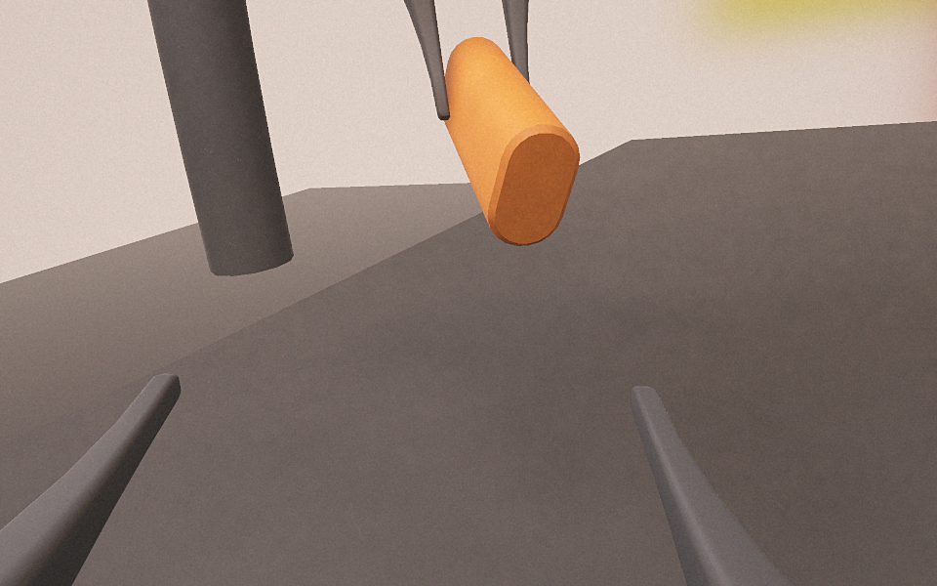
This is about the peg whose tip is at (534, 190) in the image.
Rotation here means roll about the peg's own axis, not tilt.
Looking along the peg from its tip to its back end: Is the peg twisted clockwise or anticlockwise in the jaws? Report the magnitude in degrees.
clockwise, 17.6 degrees

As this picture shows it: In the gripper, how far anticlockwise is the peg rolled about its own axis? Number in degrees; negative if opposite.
-17.6

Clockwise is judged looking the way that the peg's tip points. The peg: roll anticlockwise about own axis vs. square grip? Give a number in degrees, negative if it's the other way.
+17.6

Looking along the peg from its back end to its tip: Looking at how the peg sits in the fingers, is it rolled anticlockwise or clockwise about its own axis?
anticlockwise
